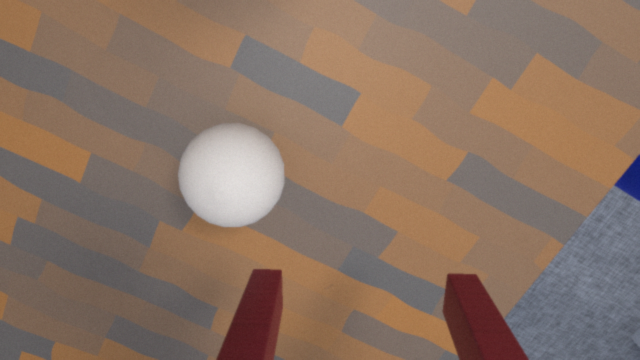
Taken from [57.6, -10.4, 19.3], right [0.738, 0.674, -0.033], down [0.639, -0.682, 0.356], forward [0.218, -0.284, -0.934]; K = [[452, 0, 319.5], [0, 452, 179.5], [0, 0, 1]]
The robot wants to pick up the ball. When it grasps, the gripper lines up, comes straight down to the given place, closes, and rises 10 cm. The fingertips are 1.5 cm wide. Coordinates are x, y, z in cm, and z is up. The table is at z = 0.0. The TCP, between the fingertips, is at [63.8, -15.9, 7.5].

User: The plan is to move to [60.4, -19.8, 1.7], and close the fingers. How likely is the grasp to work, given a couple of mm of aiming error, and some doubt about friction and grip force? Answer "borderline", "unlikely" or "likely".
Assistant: unlikely

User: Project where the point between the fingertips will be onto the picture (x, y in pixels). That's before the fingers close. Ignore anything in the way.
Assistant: [236, 224]

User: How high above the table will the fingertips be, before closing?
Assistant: 1.7 cm
